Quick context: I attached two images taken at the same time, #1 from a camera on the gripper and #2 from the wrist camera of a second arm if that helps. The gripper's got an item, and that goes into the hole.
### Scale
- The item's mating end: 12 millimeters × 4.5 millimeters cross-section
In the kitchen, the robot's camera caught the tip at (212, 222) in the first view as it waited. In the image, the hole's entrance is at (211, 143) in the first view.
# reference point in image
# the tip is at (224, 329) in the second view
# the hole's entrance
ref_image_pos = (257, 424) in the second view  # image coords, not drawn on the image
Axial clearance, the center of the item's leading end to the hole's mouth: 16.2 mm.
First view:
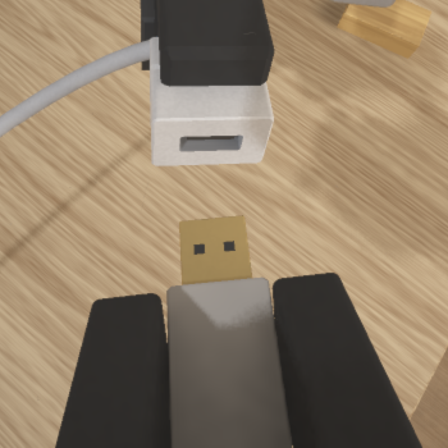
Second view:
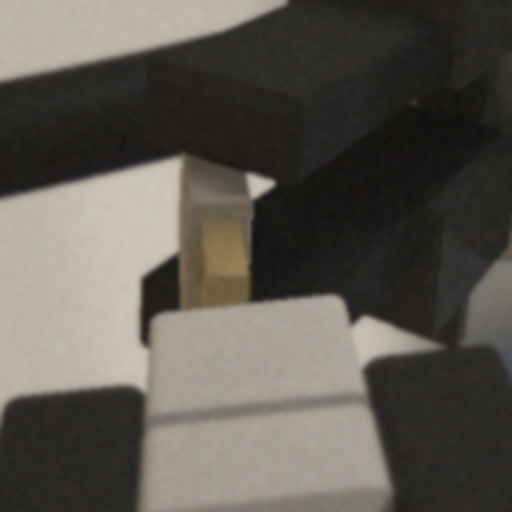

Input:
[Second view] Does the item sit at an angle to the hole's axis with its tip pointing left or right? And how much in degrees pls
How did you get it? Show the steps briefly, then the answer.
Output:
Tip at (224, 329)
30 mm back along its center line: (208, 197)
If it were straight, that would be at (217, 194)
The difference has a component of 8.9 px left
At about 7.92 px/mm, that's 8.9 / 7.92 = 1.1 mm
Its tail end leans asin(1.1 / 30) = 2° that way, so its tip points right
Answer: 2° right

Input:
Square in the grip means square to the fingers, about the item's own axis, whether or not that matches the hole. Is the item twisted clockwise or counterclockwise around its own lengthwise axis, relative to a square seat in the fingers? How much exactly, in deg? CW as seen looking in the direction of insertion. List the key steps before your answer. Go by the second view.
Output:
Across its tip, its midline runs from (202, 330) to (247, 329)
Square in the fingers, that would run from (202, 330) to (247, 329)
So it's rolled about 0°
Answer: 0°

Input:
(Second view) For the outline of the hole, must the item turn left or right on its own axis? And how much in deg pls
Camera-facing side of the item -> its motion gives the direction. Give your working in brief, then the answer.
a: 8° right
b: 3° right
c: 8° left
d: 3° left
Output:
Across its tip, its midline runs from (202, 330) to (247, 329)
Matched to the hole, that would run from (202, 332) to (247, 326)
So it's rolled about 8° right
Answer: c

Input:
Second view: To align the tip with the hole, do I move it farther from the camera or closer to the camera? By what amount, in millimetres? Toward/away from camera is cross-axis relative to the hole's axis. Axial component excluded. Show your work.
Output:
The second view: tip at (224, 329), hole at (257, 424)
The first view: tip at (212, 222), hole at (211, 143)
Let g be the gap along the axis, d the offset away from the second view's camera, and s the offset to the right in the second view
s ≈ -2.4 mm
In the second view it looks 9.0 mm out along the axis: 0.61 g - 0.79 d - 0.02 s = 9.0
In the first view it looks -1.4 mm across the axis (right is positive): -0.99 d + 0.14 s = -1.4
Solving: g = 16.1 mm, d = 1.1 mm
Answer: 1.1 mm closer
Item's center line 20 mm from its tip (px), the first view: (222, 337)
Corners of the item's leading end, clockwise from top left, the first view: (178, 220), (244, 214), (244, 224), (180, 230)
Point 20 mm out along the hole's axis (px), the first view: (221, 235)
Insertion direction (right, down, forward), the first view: [-0.10, -0.77, 0.63]
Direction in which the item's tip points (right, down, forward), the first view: [-0.09, -0.79, 0.60]
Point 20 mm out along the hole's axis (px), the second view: (246, 296)
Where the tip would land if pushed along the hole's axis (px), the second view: (230, 438)
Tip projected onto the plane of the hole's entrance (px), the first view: (204, 150)
